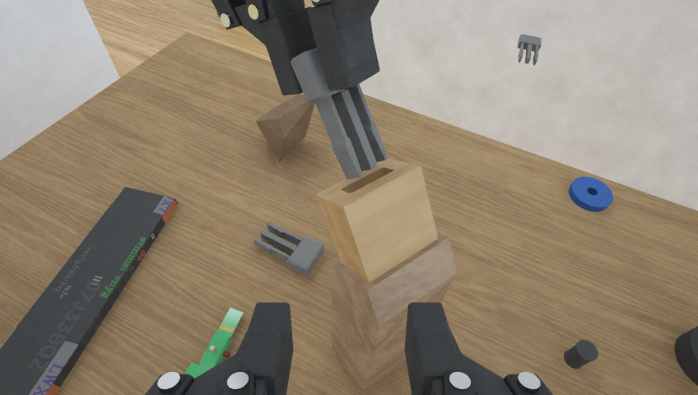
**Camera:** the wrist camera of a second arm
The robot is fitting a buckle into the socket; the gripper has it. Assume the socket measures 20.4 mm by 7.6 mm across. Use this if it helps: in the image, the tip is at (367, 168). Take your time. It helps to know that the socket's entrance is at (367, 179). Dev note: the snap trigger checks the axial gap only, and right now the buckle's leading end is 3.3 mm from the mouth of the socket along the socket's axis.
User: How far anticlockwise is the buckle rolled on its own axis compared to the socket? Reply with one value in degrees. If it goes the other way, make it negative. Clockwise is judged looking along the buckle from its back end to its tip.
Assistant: 19.8

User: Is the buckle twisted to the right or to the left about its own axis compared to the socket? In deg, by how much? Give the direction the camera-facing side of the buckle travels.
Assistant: Right, 19.8°

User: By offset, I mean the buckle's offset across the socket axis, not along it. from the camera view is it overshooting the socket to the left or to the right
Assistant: to the right

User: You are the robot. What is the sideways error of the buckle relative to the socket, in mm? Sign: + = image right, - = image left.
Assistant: +1.3 mm

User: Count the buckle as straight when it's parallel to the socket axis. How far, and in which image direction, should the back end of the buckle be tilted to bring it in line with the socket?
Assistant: 5.2° to the right

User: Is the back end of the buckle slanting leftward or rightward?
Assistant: It slants leftward.

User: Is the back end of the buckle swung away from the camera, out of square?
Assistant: Yes

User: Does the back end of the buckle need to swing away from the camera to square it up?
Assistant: No

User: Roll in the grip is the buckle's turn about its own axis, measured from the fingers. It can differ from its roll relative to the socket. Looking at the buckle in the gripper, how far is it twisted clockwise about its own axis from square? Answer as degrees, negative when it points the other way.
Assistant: 3.4
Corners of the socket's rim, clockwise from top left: (339, 189), (383, 167), (394, 170), (350, 193)
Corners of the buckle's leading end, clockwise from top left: (346, 179), (374, 161), (388, 158), (360, 177)
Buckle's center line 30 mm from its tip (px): (337, 92)
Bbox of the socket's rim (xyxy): [339, 167, 394, 193]
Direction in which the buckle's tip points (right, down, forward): [0.38, 0.89, 0.24]
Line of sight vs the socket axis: 68.4°
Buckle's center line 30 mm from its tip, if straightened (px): (344, 90)
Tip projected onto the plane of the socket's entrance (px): (370, 176)
